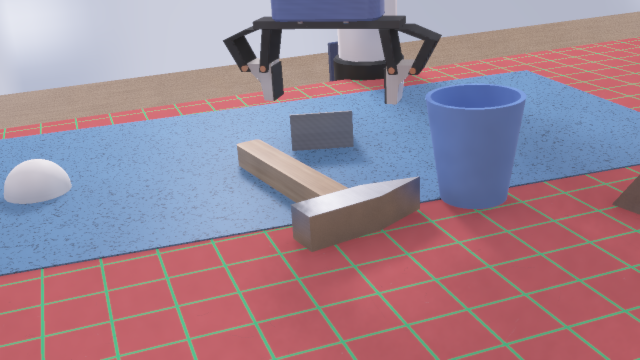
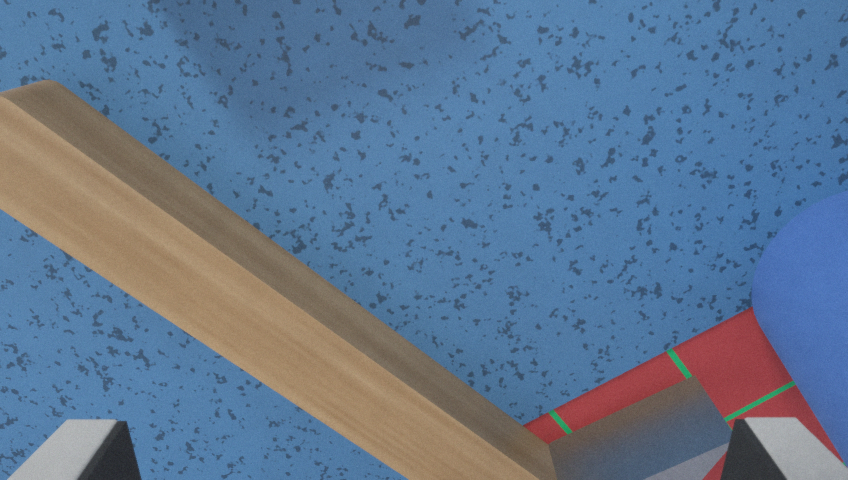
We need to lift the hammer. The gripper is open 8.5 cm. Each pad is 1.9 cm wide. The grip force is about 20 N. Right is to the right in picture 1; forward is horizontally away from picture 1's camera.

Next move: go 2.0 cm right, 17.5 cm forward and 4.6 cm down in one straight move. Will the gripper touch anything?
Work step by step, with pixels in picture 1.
Path of the gripper's tip: (332, 98) to (351, 97)
Height above the table: 7.0 cm to 2.3 cm
Nothing is in the way.
Answer: No.
